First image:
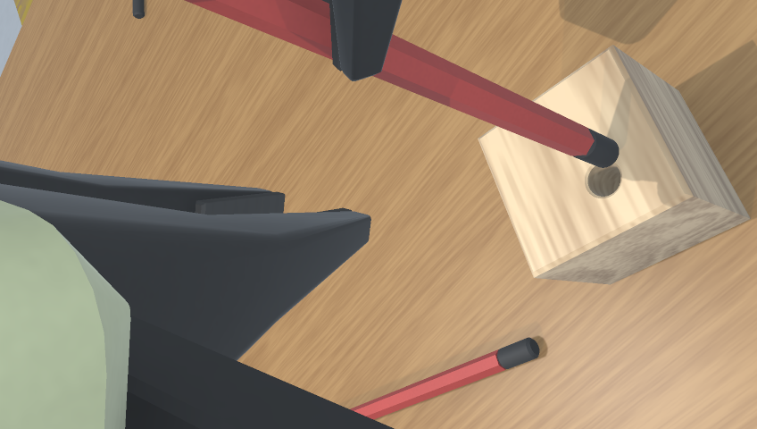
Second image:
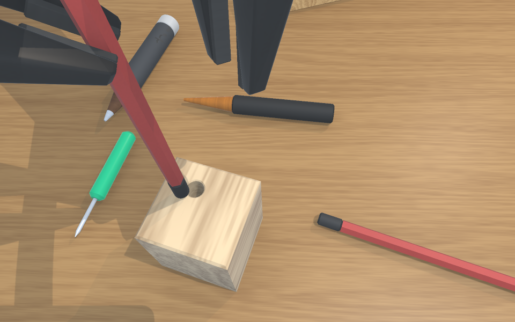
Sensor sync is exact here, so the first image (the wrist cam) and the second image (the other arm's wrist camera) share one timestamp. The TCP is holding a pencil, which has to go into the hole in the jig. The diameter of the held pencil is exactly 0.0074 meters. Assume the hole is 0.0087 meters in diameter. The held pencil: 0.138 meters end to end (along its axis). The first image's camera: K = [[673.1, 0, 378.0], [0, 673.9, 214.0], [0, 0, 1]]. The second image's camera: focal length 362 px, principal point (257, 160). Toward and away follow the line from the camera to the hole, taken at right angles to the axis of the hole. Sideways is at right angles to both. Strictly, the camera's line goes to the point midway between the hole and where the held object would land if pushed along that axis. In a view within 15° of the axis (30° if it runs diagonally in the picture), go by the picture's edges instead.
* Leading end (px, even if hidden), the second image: (182, 191)
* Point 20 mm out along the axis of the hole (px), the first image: (565, 165)
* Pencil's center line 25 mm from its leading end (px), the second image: (168, 167)
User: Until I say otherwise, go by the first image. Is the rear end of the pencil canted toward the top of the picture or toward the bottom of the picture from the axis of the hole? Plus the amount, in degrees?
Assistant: Up, 1 degree
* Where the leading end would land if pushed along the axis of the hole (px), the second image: (183, 194)
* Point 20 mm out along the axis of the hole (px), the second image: (186, 168)
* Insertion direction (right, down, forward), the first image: [0.68, 0.11, 0.73]
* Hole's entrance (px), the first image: (603, 178)
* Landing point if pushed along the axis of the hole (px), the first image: (610, 155)
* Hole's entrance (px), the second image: (194, 188)
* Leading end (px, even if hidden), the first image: (606, 153)
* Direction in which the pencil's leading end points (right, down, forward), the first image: [0.69, 0.14, 0.71]
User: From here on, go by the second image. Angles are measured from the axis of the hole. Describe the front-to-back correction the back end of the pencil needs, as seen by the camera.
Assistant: Leaning away from the camera
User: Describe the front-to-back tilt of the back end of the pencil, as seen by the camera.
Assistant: Leaning toward the camera
